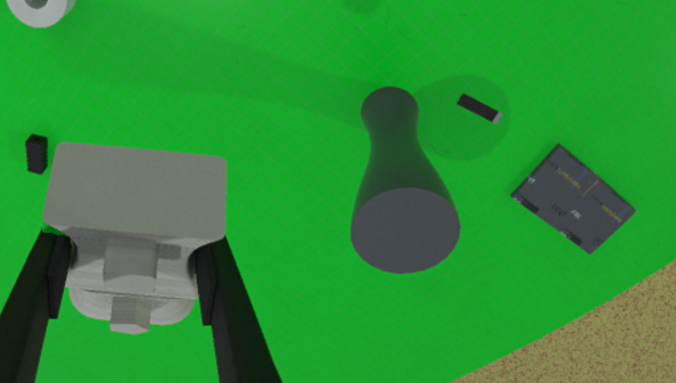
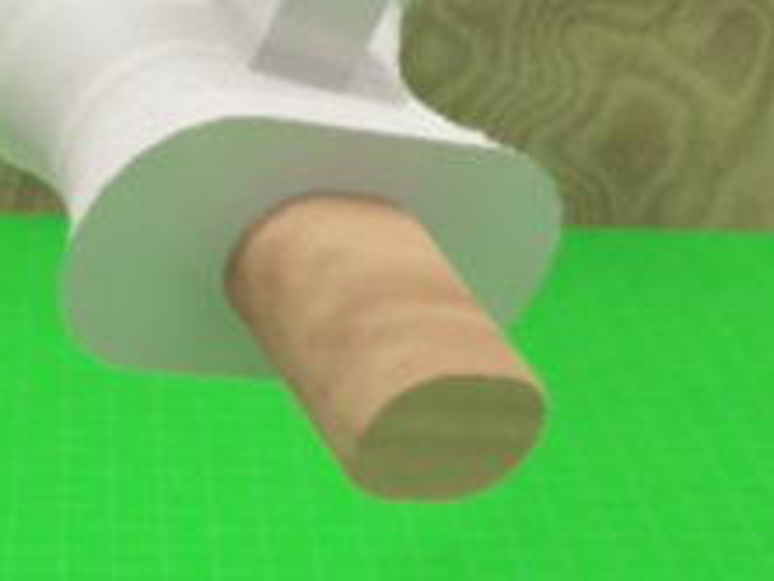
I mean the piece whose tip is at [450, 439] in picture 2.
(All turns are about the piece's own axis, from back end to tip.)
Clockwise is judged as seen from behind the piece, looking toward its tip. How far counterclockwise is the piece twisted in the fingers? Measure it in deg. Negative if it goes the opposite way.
-3

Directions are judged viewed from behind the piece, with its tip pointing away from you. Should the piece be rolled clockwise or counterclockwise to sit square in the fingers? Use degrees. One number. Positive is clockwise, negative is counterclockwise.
-3

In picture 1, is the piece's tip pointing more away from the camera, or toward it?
Away

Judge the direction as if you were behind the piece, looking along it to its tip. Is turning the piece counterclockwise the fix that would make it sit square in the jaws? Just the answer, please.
Yes
